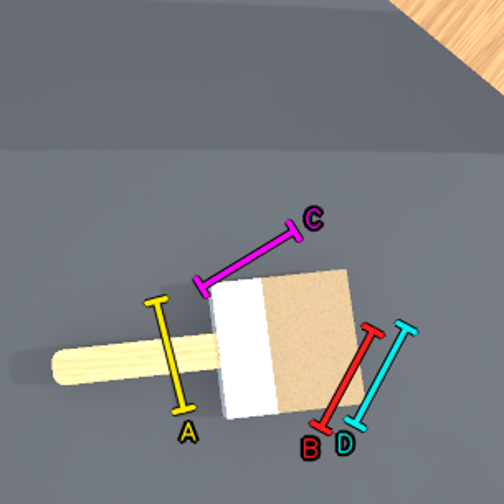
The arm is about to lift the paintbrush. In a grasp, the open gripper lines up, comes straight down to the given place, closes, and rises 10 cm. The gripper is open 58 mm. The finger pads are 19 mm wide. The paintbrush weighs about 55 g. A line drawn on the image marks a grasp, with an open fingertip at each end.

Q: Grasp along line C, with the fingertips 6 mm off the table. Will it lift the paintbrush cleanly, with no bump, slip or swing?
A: No
